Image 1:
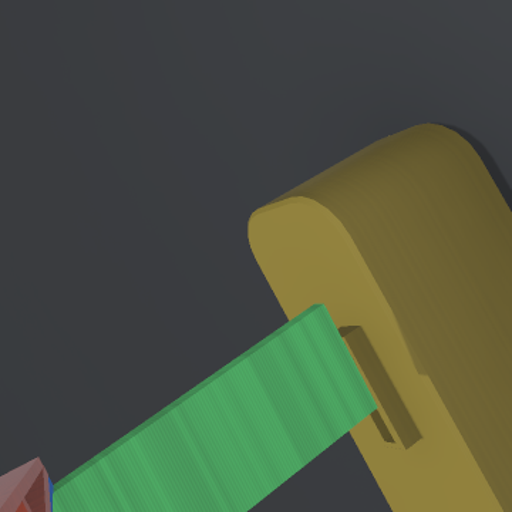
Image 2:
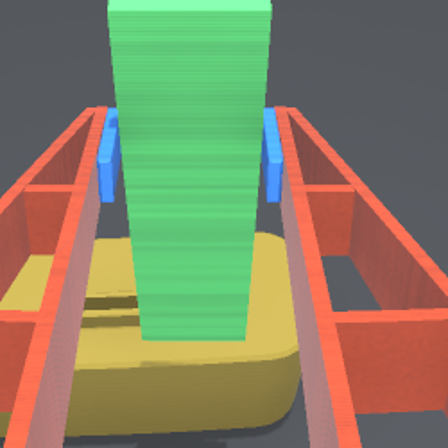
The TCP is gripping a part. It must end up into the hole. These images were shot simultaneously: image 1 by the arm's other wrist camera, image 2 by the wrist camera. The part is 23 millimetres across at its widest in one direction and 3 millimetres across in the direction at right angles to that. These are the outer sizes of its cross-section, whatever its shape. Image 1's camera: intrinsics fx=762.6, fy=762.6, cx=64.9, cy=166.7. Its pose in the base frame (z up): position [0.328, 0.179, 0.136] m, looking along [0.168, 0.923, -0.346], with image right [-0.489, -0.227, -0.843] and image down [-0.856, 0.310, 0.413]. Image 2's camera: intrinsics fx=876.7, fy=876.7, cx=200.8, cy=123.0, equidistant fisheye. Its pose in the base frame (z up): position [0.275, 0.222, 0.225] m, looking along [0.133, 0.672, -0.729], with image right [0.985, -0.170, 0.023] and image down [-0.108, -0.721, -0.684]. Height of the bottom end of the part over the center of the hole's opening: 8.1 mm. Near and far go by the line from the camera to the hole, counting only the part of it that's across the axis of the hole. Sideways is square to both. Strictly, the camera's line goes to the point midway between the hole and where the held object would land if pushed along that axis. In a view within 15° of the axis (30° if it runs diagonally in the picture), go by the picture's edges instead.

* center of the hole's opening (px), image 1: (363, 393)
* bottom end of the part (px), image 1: (346, 354)
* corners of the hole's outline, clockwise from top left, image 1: (331, 344), (341, 344), (395, 443), (384, 441)
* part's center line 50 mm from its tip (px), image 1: (146, 503)
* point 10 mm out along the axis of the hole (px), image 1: (330, 417)
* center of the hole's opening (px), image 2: (131, 302)
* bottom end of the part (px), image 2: (193, 335)
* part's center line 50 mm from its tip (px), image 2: (191, 199)
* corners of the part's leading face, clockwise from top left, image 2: (142, 329), (245, 329), (245, 341), (142, 341)
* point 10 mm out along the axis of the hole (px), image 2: (129, 279)
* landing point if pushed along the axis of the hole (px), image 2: (193, 352)
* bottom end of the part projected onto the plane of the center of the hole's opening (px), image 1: (375, 334)
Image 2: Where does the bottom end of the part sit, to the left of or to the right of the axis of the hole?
right
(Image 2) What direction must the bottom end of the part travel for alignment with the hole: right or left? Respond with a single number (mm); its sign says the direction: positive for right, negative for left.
-14
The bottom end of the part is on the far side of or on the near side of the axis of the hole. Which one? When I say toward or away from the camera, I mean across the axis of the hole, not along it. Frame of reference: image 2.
near side
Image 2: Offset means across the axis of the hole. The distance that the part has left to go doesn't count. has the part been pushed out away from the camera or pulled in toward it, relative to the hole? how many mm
pulled in toward the camera, 14 mm
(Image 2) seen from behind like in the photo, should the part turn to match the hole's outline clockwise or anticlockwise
anticlockwise
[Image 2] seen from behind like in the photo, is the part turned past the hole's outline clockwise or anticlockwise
clockwise
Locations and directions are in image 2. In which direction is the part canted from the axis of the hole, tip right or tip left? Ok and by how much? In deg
right, 1°
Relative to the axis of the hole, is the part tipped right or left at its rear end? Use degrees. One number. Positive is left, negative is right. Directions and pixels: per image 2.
+1
